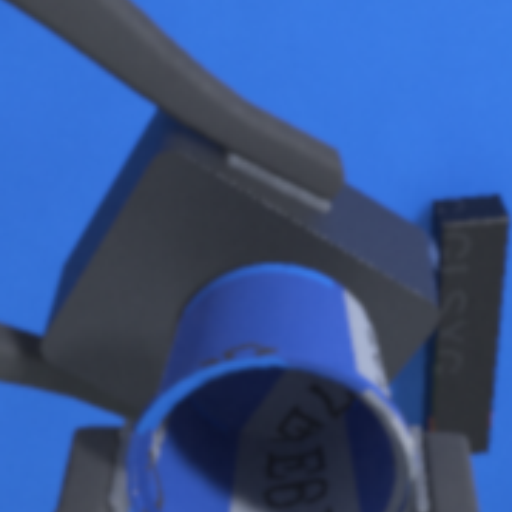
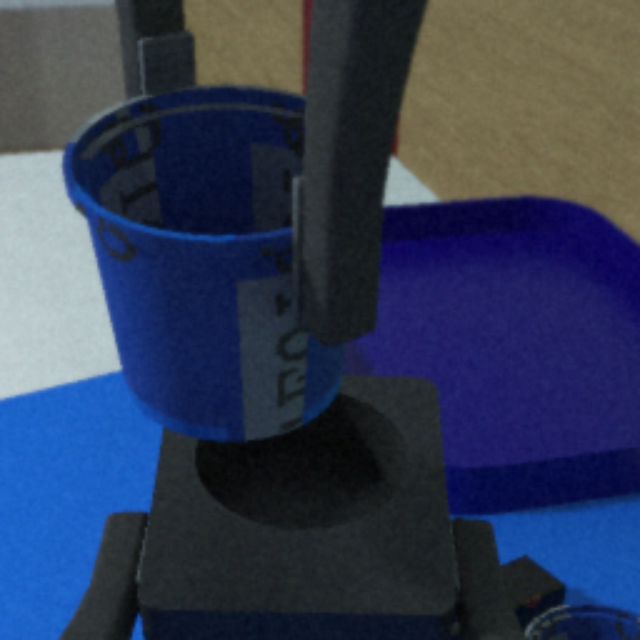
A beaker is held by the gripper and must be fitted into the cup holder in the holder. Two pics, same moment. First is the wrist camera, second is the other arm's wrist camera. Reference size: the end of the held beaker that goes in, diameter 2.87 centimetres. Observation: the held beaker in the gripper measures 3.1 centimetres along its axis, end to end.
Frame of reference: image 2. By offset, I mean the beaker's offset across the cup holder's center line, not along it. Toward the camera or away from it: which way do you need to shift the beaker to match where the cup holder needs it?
Away
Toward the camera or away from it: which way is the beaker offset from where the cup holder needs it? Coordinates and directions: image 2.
Toward
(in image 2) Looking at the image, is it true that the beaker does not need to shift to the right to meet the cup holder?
No
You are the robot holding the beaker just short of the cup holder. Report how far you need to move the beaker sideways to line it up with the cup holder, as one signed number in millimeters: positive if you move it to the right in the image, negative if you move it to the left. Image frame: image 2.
+9.3 mm
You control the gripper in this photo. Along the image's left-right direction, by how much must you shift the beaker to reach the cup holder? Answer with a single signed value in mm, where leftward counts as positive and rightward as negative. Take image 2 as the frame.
-9.3 mm
